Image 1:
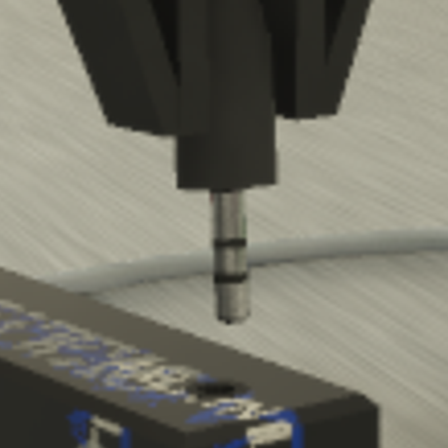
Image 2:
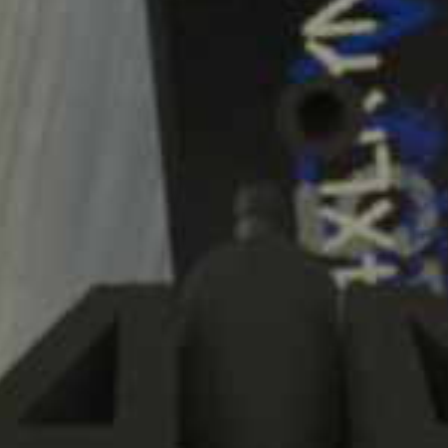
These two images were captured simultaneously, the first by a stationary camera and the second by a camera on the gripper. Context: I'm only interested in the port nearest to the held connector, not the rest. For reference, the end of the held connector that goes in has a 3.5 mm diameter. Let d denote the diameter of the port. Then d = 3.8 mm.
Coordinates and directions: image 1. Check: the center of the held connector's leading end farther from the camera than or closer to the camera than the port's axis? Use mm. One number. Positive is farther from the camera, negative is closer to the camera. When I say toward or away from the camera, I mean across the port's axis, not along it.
+6

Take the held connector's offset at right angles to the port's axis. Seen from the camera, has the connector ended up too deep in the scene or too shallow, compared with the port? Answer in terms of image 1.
Too deep

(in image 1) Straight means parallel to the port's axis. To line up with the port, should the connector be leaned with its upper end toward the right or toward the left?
Its upper end should be leaned toward the right.

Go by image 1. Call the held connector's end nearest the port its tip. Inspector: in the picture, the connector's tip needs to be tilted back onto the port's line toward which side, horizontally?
Left

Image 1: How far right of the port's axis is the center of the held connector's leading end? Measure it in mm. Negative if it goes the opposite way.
+2

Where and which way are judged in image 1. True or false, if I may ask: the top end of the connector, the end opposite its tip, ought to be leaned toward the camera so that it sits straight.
True
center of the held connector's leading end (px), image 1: [233, 322]
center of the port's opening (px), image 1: [217, 389]
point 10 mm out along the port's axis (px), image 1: [215, 293]
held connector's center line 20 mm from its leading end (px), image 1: [224, 126]
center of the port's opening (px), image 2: [320, 115]
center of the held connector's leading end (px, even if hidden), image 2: [260, 200]
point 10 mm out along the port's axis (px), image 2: [331, 163]
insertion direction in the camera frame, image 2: [0.00, -0.17, 0.99]
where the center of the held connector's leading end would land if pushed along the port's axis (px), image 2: [257, 172]
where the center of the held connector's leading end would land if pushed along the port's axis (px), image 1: [233, 372]

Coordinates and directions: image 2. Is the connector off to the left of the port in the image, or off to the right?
It's off to the left.

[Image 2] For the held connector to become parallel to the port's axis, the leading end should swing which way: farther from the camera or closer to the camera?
farther
